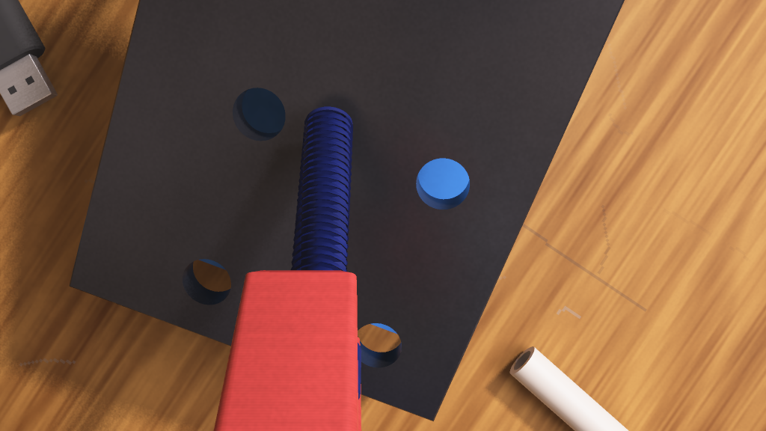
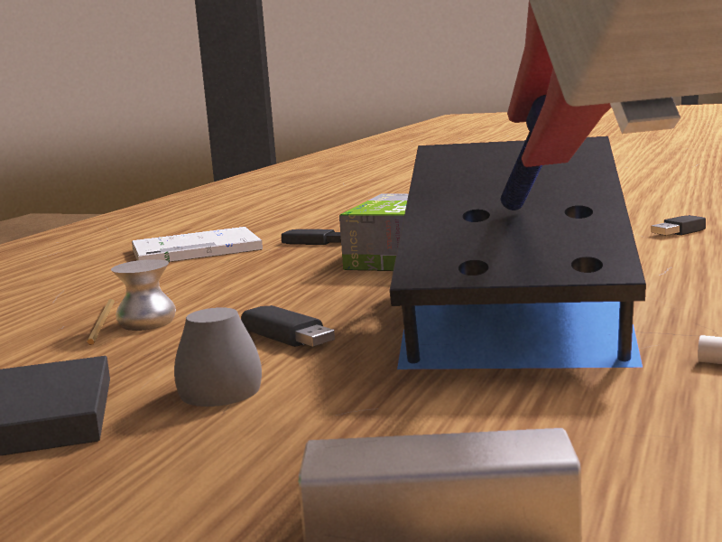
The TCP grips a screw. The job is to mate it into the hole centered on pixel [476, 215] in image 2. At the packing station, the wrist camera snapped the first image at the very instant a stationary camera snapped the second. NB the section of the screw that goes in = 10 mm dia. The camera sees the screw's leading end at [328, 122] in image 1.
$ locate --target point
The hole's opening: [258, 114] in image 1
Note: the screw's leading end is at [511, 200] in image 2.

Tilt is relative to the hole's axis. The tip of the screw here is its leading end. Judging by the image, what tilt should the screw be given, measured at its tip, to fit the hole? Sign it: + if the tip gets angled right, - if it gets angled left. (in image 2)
14.3°
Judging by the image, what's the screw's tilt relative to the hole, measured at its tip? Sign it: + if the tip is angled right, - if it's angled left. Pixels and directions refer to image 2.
-14.3°
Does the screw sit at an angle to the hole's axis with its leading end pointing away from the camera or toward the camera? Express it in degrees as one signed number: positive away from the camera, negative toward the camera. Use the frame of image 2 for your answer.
30.8
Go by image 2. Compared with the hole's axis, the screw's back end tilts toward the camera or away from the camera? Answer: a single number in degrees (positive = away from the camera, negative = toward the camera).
-30.8
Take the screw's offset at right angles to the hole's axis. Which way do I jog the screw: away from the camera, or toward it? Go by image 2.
toward
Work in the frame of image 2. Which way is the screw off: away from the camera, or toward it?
away
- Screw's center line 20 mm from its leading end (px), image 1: [323, 199]
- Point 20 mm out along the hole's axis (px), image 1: [232, 136]
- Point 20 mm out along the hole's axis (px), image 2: [473, 171]
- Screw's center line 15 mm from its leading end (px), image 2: [521, 180]
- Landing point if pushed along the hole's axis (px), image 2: [512, 208]
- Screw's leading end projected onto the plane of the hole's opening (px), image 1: [331, 118]
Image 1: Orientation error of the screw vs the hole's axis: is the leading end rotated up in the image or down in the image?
Up
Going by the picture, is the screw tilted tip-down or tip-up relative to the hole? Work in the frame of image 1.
tip-up
